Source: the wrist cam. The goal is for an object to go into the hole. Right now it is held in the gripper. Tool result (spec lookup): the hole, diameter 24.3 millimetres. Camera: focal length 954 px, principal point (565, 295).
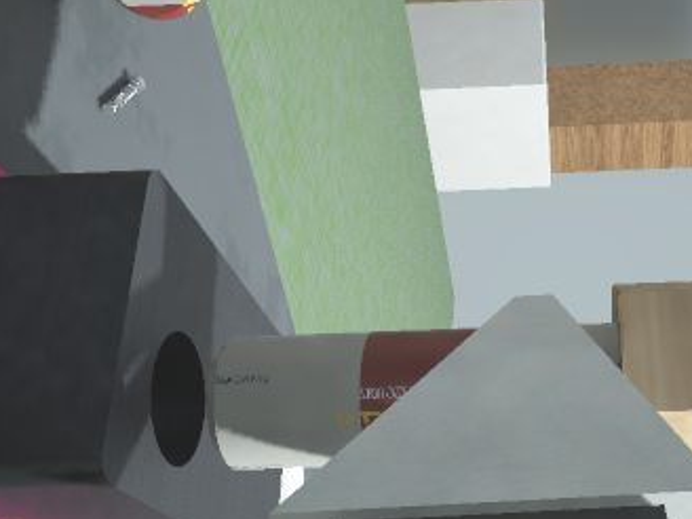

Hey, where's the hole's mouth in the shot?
(179, 398)
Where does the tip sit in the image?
(227, 403)
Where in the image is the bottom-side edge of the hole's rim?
(180, 466)
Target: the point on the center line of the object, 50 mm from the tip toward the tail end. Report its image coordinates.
(501, 393)
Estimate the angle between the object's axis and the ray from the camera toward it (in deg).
70°
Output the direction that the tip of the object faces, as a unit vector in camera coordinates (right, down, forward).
[-1.00, 0.04, 0.00]
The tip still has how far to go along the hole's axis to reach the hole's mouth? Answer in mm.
8 mm
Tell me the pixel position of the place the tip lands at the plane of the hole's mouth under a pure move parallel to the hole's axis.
(185, 405)
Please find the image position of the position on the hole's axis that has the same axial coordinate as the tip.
(222, 396)
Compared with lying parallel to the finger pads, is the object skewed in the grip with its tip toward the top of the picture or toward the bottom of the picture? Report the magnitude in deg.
up, 1°
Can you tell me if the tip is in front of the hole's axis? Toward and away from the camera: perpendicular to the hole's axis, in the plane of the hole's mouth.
no
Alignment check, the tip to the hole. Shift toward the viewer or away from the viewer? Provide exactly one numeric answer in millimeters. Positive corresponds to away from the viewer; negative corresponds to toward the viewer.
-3
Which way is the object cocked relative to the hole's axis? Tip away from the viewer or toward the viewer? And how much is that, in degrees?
0°
